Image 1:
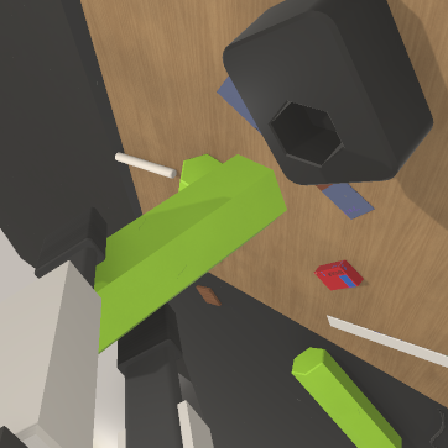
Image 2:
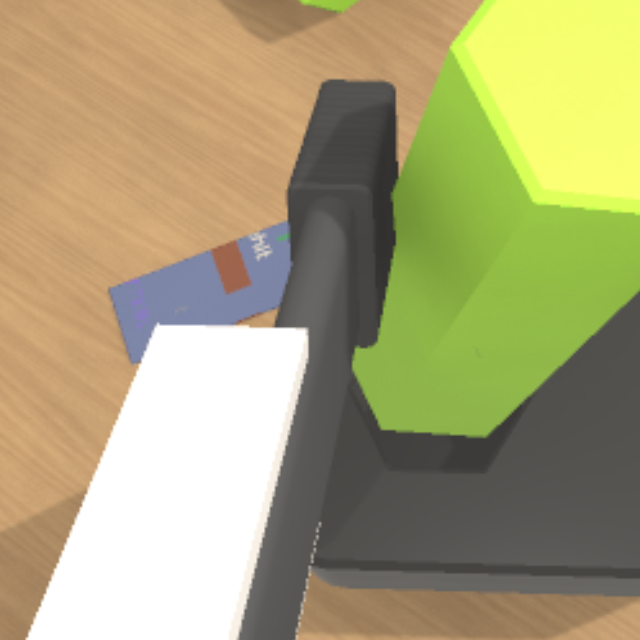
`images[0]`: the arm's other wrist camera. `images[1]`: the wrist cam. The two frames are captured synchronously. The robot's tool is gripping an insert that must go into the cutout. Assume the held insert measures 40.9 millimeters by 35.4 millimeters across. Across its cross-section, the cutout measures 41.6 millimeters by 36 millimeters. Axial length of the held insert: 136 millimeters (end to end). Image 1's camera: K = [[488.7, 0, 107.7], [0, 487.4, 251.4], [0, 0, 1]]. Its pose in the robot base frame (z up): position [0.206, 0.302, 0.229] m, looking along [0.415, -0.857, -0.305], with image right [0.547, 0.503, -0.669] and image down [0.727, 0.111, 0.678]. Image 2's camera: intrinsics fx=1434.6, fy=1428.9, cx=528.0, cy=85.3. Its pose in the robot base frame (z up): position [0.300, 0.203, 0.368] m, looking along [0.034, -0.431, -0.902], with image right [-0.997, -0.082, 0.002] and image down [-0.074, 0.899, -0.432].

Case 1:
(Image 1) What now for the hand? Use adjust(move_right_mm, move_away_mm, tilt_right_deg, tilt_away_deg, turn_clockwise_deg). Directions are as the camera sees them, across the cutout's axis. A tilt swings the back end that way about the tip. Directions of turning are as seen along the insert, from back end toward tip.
adjust(0.3, 3.5, 10, 7, 0)
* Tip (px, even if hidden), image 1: x=253, y=190
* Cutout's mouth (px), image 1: x=304, y=135
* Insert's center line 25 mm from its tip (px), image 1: x=219, y=215
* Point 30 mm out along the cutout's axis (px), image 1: x=272, y=170
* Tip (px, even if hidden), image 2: x=438, y=345
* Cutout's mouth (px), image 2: x=441, y=389
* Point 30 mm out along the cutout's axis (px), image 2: x=434, y=355
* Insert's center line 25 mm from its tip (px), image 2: x=459, y=313
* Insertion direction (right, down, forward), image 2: [0.00, 0.43, 0.90]
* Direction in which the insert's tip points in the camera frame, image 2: [-0.22, 0.40, 0.89]
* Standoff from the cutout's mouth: 48.9 mm
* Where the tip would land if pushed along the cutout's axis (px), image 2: x=449, y=402
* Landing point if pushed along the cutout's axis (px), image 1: x=307, y=131
